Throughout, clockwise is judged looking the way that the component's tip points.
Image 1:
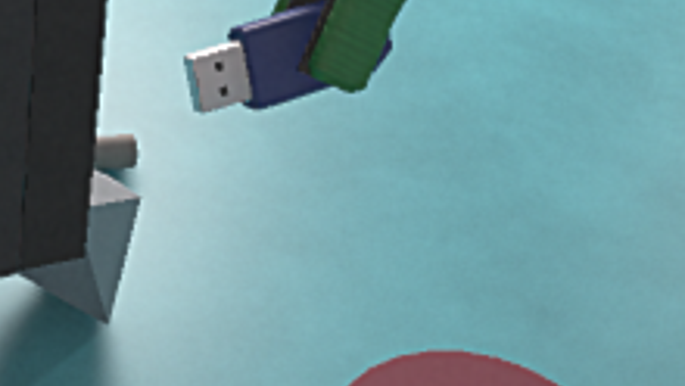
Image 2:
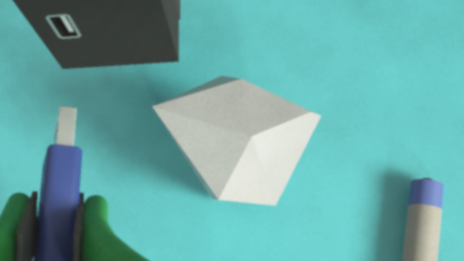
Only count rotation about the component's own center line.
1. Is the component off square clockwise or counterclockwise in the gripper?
clockwise
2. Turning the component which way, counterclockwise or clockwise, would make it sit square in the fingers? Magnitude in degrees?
counterclockwise, 9.1°
